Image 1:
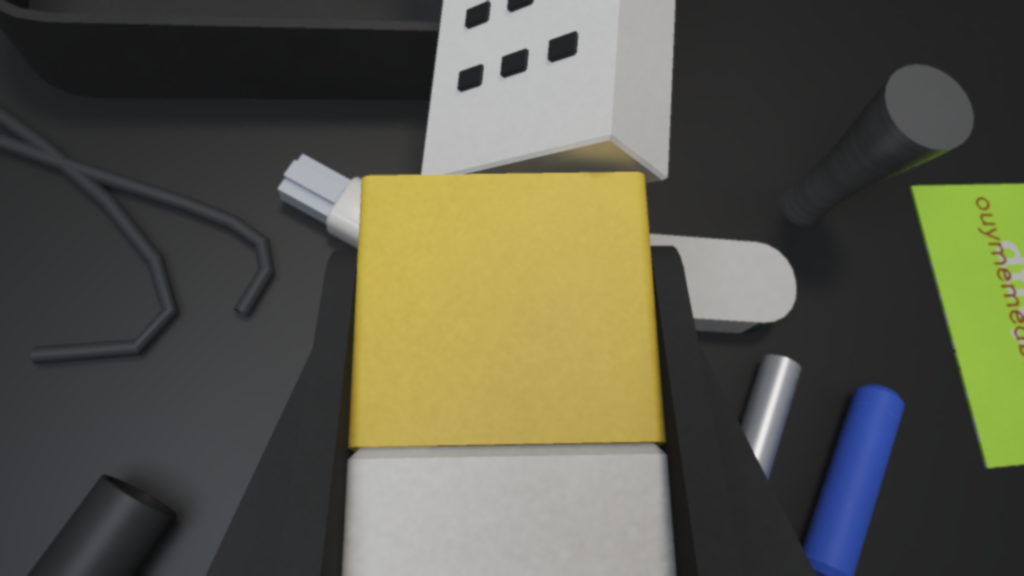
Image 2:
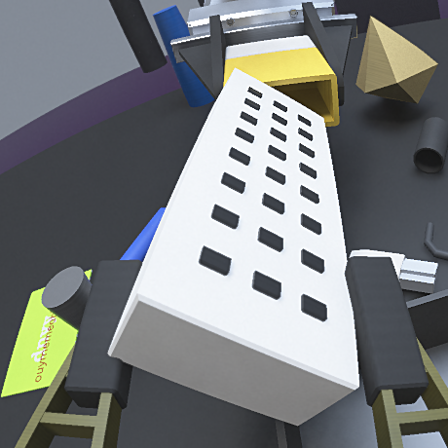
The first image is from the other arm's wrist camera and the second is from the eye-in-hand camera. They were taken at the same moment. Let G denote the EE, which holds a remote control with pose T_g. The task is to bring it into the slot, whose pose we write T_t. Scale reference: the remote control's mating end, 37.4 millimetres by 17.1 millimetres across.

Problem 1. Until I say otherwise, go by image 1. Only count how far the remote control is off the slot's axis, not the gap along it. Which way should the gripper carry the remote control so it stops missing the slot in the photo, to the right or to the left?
It should carry it to the left.

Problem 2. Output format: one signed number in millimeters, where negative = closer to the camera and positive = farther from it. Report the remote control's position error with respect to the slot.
-0.7

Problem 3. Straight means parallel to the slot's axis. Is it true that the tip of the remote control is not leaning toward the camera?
Yes

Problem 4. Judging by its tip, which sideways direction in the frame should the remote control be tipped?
Right
